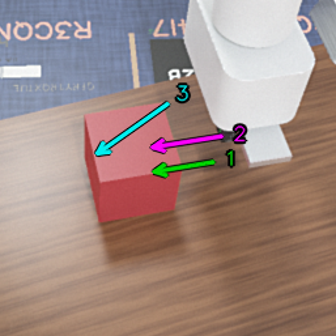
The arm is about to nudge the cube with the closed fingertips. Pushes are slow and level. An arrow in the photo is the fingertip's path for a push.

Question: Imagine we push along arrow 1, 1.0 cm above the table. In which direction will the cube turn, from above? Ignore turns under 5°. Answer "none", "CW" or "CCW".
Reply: none
